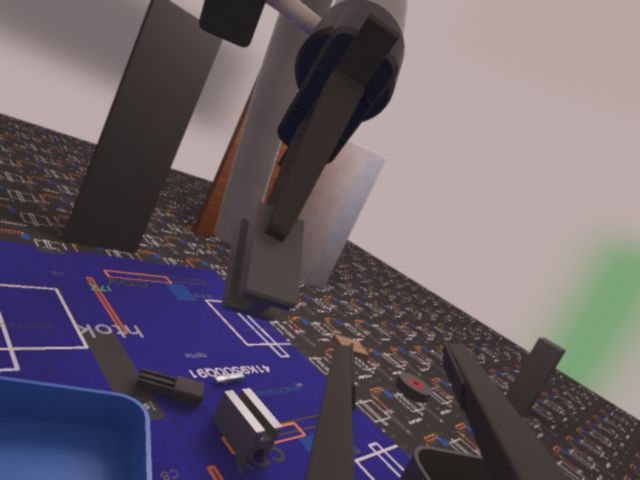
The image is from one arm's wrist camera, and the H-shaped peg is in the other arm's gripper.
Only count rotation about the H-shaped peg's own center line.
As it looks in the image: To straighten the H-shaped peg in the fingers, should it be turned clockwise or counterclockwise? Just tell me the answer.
counterclockwise
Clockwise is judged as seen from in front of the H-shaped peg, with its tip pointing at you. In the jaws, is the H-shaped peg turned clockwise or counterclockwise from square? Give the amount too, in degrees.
clockwise, 8 degrees
